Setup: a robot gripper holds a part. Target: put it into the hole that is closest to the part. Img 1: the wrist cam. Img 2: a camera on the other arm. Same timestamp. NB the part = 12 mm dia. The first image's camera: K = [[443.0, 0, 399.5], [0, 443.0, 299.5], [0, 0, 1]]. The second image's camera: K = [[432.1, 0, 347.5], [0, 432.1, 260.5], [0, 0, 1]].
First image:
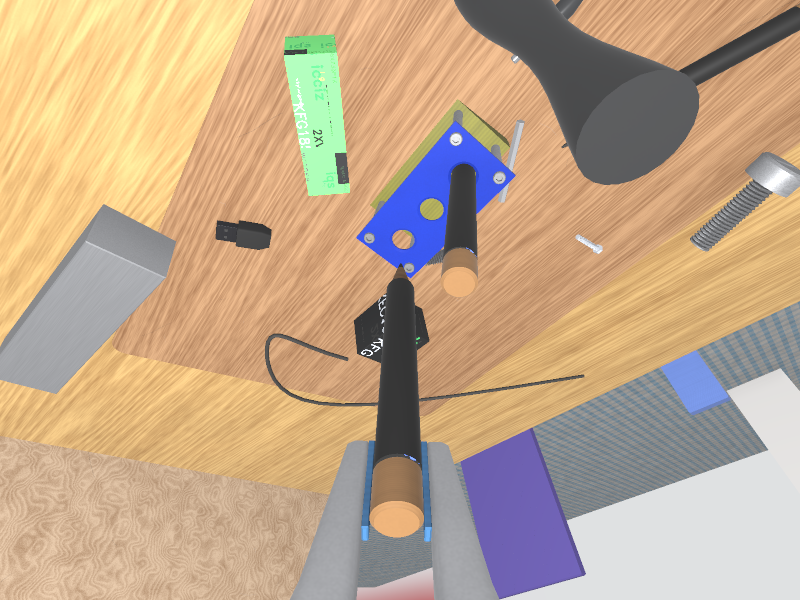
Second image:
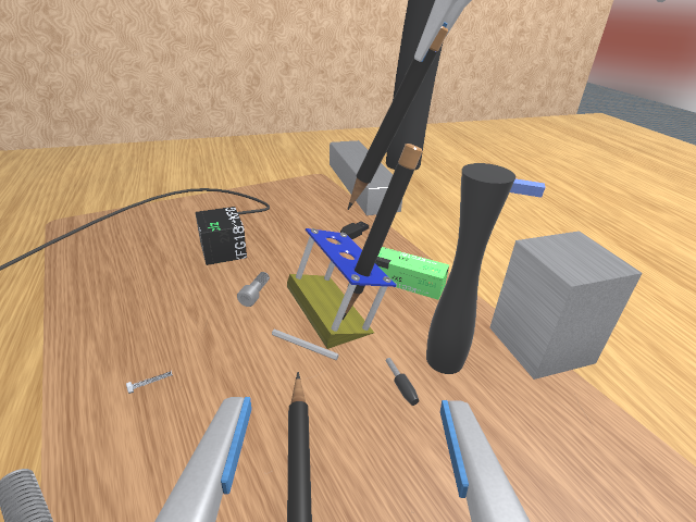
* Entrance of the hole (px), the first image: (403, 240)
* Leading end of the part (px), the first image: (400, 264)
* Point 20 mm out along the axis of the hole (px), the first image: (398, 259)
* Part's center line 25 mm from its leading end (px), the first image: (400, 287)
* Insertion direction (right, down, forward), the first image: [0.13, -0.59, 0.80]
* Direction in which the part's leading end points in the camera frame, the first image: [0.01, -0.48, 0.88]
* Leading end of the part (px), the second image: (348, 209)
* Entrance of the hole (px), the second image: (333, 240)
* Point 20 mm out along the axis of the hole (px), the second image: (342, 217)
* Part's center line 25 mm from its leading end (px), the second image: (361, 182)
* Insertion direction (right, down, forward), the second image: [-0.34, 0.86, 0.38]
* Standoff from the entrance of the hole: 28.8 mm
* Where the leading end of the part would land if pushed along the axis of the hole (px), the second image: (335, 242)
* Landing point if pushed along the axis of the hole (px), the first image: (407, 236)

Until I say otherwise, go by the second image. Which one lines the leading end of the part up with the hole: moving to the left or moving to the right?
Left

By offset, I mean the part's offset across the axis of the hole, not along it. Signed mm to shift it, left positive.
2.0 mm

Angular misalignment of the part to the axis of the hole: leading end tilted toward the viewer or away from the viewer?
Away

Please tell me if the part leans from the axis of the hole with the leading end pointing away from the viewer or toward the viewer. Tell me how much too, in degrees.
9° away

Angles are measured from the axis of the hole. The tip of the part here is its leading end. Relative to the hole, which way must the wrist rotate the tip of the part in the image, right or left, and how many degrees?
Right, 5 degrees

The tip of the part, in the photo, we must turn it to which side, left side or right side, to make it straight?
right

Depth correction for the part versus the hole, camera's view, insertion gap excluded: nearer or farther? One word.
farther

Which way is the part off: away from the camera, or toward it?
toward

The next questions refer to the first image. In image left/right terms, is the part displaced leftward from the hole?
No

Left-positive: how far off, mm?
-1.8 mm
